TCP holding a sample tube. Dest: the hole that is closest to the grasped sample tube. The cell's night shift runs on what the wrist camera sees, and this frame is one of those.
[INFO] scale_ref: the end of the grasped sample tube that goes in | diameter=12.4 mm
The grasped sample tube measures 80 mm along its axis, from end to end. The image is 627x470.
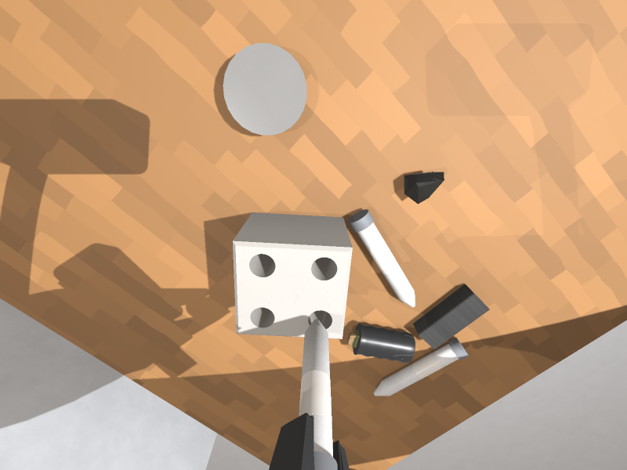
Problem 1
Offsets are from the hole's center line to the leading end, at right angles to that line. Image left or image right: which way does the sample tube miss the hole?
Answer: Image left
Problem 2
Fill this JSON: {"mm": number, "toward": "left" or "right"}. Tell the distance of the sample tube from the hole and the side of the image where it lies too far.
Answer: {"mm": 2.0, "toward": "left"}
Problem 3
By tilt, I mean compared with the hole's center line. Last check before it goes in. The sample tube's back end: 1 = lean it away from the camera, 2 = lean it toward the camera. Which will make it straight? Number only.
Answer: 2
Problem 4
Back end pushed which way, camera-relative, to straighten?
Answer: Toward the camera.
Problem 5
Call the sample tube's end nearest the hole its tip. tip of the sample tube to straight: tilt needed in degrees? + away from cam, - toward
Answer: +2°
